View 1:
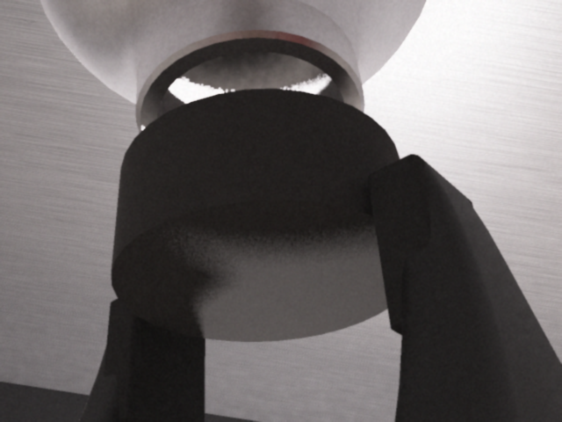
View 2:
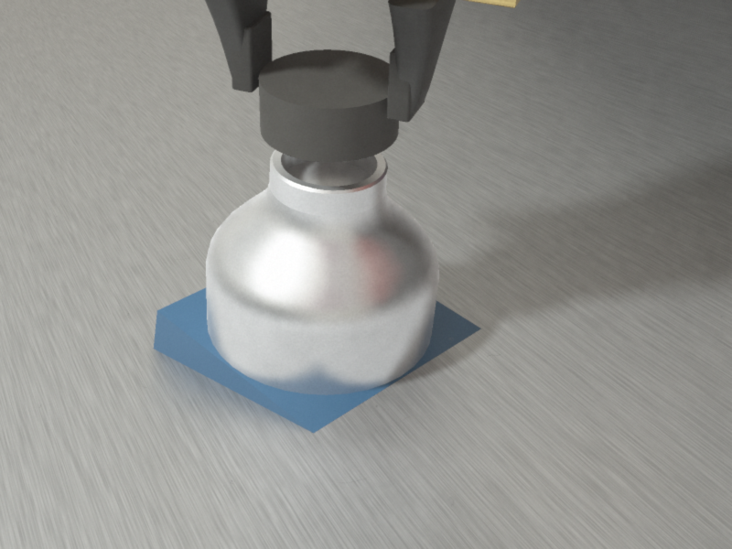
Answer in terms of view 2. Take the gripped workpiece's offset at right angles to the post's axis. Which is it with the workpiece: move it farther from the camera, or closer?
Move it farther from the camera, 1.2 mm.
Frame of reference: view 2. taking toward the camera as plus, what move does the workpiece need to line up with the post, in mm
-1.2 mm
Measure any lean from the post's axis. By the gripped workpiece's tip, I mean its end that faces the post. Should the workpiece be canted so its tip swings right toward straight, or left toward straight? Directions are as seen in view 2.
Left
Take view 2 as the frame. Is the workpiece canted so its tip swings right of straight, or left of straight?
Right
